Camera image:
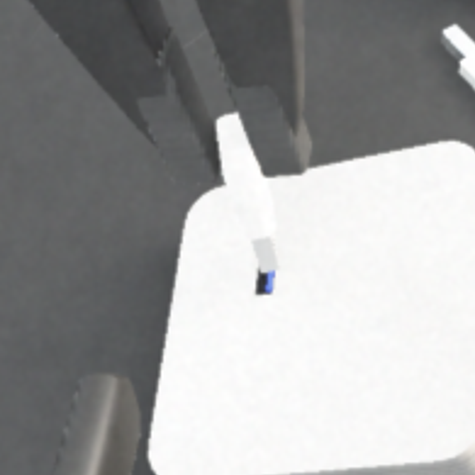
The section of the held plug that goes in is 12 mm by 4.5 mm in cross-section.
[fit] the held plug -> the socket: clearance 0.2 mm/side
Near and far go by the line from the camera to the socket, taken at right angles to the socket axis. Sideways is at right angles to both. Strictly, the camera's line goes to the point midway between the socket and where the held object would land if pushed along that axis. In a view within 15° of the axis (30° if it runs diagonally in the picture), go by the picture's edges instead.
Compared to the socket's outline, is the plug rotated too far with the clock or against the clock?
against
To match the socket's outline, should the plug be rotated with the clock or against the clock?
with
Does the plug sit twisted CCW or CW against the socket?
It sits twisted 16° CCW.
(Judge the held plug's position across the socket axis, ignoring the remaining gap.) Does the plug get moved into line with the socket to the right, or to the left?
left
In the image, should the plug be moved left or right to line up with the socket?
Left
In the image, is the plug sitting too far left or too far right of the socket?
Right
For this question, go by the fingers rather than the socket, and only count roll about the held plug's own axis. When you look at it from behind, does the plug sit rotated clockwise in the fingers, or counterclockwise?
counterclockwise
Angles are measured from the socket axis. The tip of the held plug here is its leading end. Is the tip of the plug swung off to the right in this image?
No.
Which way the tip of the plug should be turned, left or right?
It should be turned to the right.
